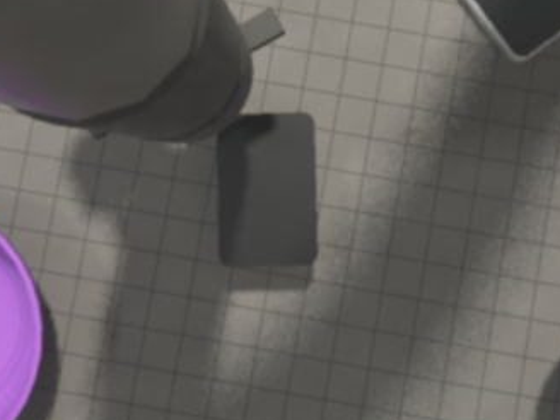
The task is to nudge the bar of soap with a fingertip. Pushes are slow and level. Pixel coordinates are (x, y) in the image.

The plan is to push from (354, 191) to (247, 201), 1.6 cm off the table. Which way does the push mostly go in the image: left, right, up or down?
left

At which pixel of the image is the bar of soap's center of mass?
(268, 188)

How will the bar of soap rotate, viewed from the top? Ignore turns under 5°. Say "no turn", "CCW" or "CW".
CW
